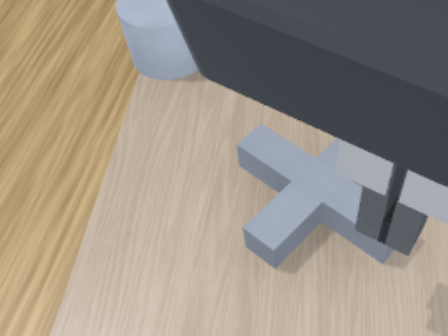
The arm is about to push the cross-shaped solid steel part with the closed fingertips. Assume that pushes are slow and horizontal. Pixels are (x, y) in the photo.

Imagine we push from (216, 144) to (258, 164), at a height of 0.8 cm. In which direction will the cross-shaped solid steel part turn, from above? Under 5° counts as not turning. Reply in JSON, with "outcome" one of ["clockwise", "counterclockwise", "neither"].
{"outcome": "neither"}
